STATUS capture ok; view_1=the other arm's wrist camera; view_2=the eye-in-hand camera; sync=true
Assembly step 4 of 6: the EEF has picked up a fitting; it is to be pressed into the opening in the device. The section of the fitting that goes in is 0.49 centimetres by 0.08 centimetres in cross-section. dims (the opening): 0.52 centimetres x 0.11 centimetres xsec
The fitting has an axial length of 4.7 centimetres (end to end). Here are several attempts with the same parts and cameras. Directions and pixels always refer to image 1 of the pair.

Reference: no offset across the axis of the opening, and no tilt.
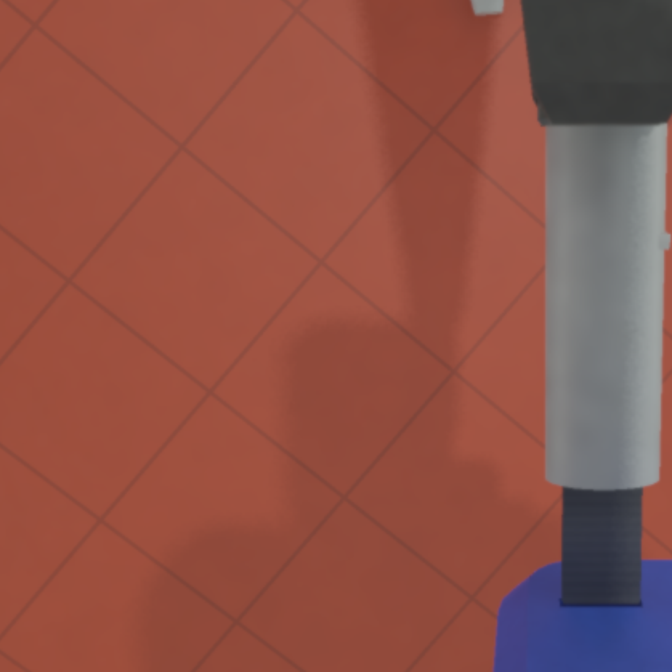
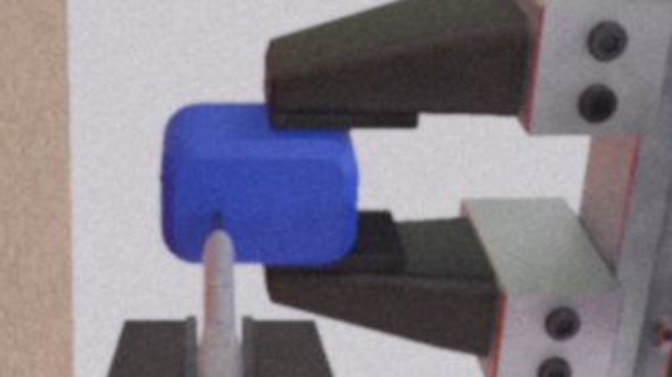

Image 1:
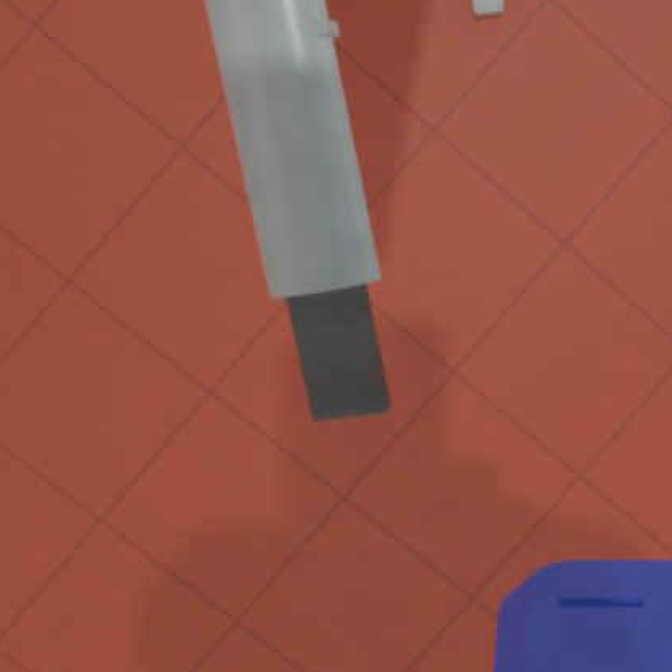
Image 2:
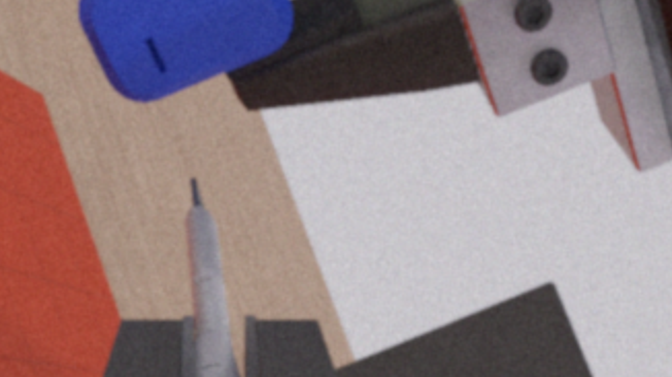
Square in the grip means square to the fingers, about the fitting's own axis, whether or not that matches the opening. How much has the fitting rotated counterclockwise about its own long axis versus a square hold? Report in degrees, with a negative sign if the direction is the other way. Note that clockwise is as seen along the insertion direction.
13
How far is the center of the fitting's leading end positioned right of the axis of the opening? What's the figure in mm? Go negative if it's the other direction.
-15.2
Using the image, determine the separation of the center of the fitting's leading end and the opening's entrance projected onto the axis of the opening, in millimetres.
12.0
